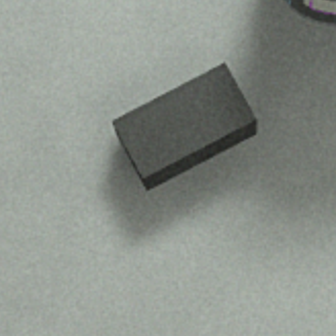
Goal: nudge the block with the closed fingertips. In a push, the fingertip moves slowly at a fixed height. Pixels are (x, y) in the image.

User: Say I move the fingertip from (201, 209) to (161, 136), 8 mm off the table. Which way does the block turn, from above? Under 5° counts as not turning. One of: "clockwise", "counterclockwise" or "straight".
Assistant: clockwise

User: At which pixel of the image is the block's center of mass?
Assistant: (185, 127)

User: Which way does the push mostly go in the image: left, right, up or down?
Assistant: up
